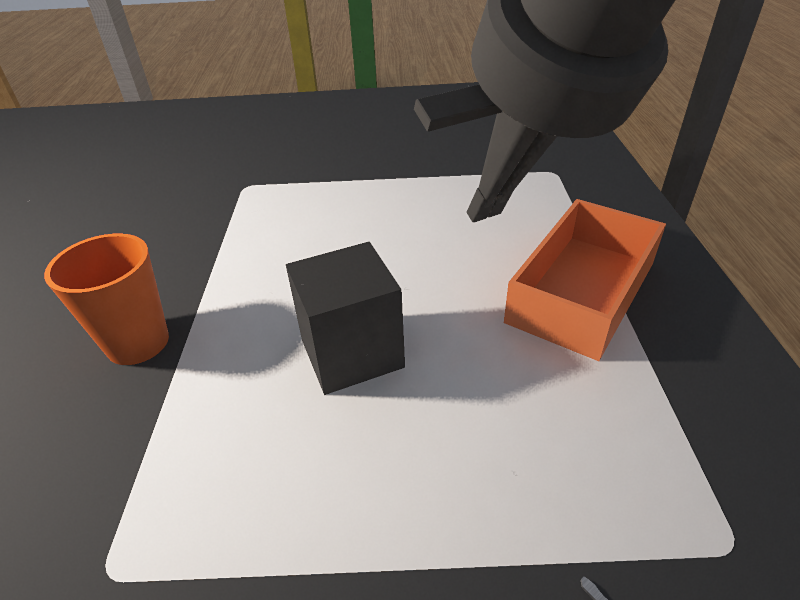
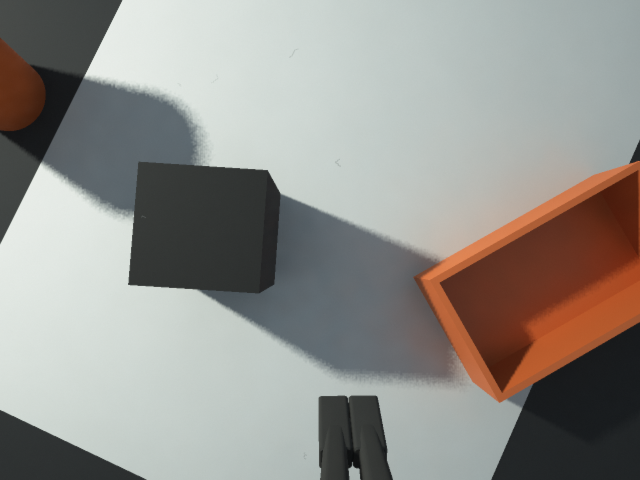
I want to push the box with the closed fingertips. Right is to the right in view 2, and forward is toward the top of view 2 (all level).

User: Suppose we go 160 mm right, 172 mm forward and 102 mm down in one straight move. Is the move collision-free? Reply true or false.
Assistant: true
